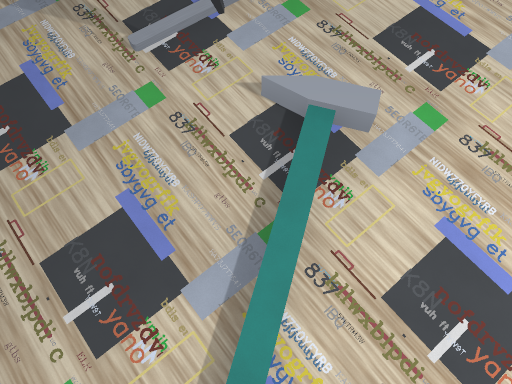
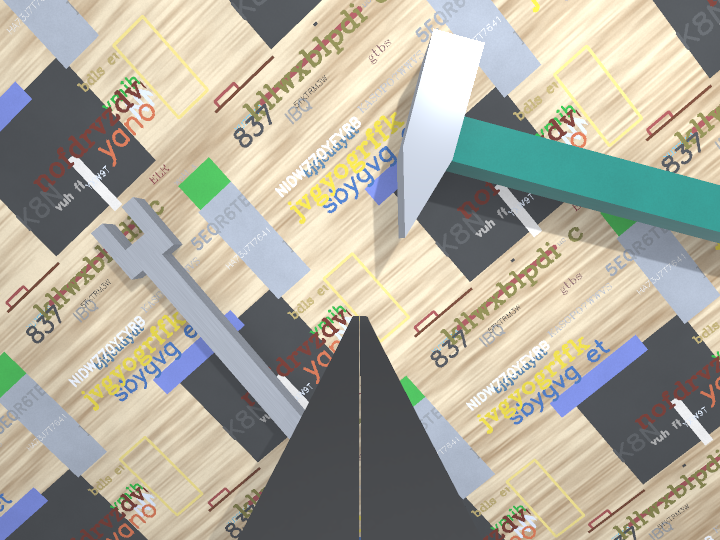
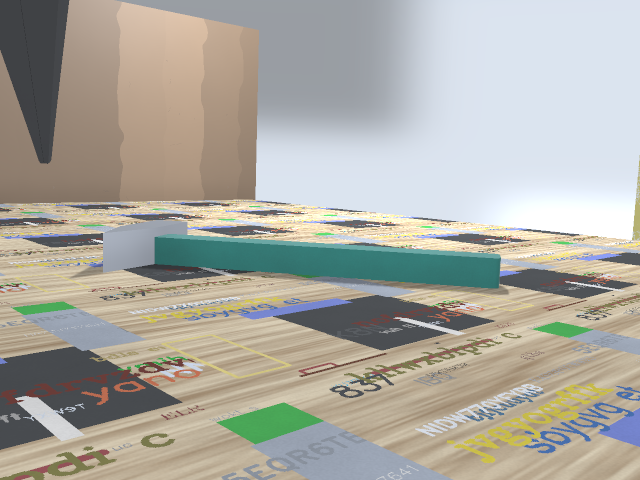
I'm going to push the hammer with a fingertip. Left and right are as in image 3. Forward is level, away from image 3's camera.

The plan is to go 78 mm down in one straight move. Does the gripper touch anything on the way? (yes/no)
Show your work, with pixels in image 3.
Path of the gripper's tip: (45, 162) to (47, 296)
Height above the table: 68 mm to -9 mm
After 69 mm, a finger hits the table at (46, 281).
Answer: yes
